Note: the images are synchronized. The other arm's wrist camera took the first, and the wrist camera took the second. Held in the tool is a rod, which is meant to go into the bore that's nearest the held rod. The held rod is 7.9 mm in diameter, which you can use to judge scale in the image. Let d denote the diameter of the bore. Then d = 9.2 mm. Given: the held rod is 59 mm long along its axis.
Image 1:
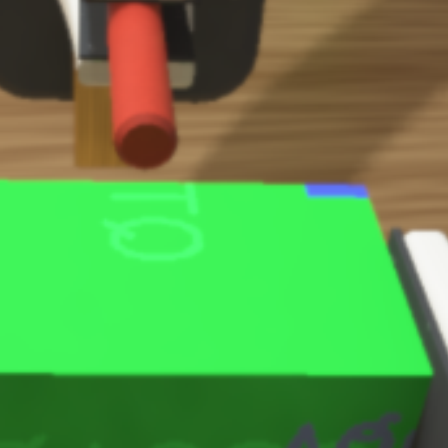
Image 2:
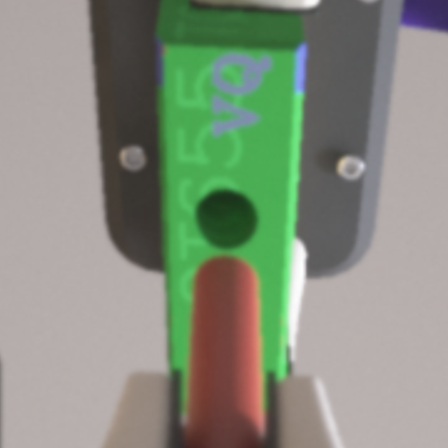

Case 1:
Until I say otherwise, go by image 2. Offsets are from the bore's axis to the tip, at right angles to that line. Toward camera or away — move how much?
3.5 mm away from the camera.

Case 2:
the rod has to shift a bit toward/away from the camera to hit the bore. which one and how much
away, 3.5 mm

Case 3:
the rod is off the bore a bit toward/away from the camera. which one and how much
toward, 3.5 mm
